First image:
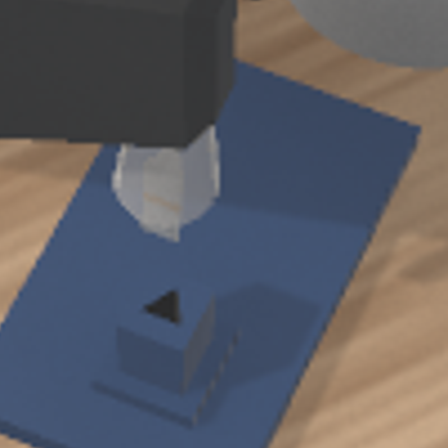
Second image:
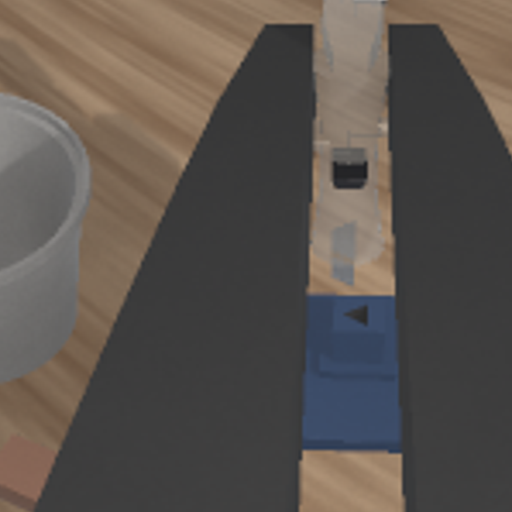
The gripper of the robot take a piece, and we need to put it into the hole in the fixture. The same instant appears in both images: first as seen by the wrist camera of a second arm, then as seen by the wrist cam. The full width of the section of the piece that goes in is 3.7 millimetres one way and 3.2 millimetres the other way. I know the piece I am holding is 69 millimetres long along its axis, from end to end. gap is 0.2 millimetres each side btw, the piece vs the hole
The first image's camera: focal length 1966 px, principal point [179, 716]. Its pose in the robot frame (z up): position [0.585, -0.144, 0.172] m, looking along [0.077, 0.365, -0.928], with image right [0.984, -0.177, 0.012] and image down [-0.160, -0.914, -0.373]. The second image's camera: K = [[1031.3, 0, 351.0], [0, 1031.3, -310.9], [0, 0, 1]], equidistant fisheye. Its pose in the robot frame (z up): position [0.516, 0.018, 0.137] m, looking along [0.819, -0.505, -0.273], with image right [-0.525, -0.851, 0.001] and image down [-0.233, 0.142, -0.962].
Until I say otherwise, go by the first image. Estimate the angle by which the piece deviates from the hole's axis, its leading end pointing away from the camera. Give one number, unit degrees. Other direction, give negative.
2

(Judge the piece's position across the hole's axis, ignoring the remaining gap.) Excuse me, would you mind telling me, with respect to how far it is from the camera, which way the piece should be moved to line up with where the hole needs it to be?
Nearer the camera

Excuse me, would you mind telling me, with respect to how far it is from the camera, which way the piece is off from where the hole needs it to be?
Too far from the camera

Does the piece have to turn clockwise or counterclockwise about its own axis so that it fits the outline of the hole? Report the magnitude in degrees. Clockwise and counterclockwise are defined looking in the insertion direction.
Can't tell exactly from this view: somewhere between 10° clockwise and 22° counterclockwise. A closer look or another angle would help.
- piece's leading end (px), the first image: [164, 226]
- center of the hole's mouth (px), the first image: [166, 307]
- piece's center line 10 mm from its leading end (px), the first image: [168, 160]
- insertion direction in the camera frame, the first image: [-0.01, 0.37, 0.93]
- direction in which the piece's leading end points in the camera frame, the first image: [-0.04, 0.35, 0.94]
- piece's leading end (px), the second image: [346, 278]
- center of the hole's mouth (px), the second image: [359, 314]
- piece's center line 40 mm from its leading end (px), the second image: [351, 58]
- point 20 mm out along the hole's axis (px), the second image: [360, 227]
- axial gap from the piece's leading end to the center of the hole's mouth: 10 mm
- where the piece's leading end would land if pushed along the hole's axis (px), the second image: [346, 319]
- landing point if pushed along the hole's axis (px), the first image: [163, 288]

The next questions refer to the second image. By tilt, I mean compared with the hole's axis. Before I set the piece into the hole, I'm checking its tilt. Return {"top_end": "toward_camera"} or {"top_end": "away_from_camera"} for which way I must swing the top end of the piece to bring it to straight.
{"top_end": "toward_camera"}

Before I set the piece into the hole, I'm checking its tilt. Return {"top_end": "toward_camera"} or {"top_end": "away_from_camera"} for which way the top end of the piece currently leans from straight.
{"top_end": "away_from_camera"}
